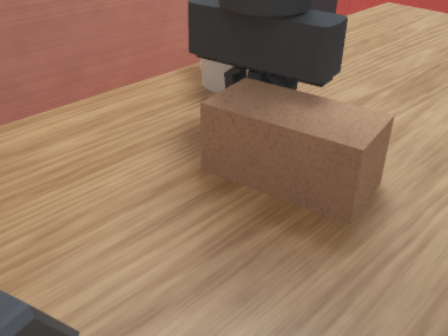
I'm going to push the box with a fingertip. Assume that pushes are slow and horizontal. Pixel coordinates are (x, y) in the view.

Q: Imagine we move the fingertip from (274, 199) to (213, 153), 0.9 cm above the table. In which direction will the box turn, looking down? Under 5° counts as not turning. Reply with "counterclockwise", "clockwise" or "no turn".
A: clockwise
